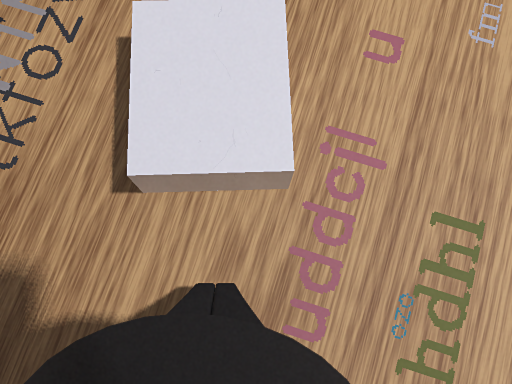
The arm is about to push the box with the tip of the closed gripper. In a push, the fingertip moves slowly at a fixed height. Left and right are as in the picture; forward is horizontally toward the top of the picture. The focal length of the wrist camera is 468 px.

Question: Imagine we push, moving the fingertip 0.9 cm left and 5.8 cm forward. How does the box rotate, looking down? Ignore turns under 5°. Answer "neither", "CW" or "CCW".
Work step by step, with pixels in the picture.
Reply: The push goes from (216, 305) to (191, 129).
In the picture, it goes mostly up.
The center of mass is at (212, 97).
The push's line passes left of the center of mass.
Pushing up, left of the center of mass, turns it clockwise.
Answer: CW
